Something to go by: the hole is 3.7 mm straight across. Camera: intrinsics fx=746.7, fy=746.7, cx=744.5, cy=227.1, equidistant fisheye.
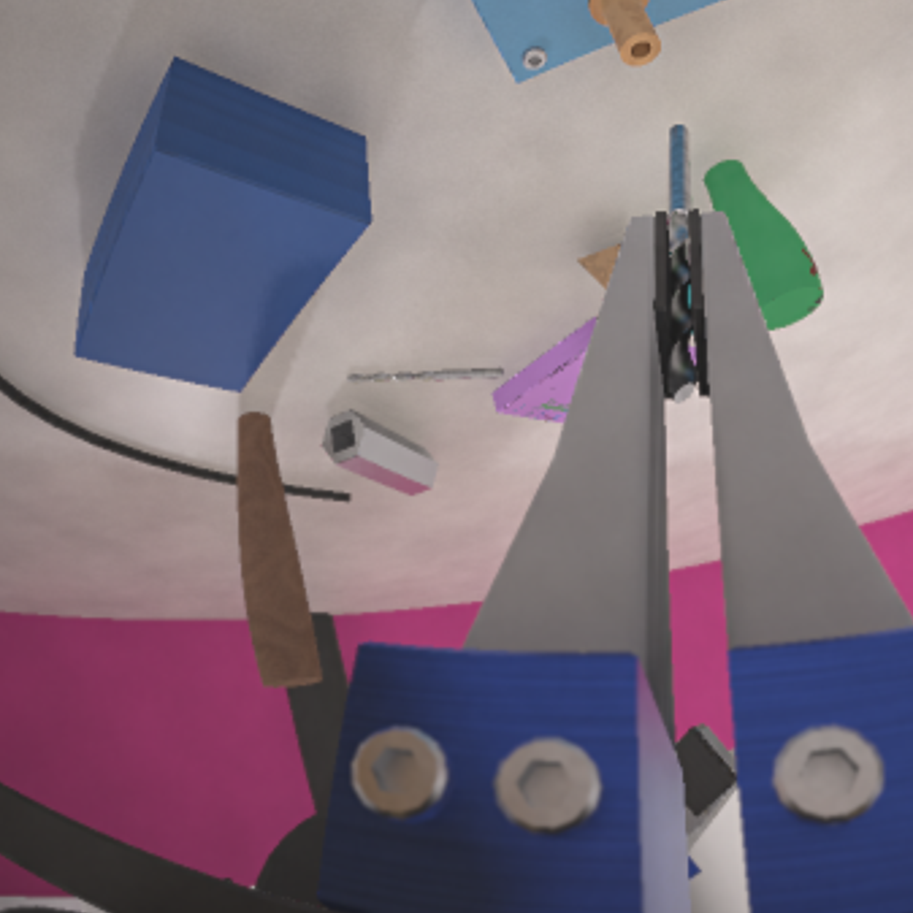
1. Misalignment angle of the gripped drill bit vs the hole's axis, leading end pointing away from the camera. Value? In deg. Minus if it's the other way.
24
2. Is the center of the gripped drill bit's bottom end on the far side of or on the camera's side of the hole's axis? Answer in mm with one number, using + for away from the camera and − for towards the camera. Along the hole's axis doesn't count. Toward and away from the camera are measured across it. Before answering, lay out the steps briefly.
Leading end at (678,132), hole at (641,50)
Gap along the axis ≈ 19.5 mm
Pushed straight in, it lands at (642,53)
Its miss has a component of 4.1 px away from the camera
Scale that way ≈ 4.24 px/mm
Offset = 4.1 / 4.24 = 1.0 mm
Final answer: 1.0
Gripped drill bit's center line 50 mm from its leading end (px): (683,368)
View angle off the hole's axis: 43 deg
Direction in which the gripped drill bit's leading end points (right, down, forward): [-0.08, -0.58, 0.81]
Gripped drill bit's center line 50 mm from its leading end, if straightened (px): (813,423)
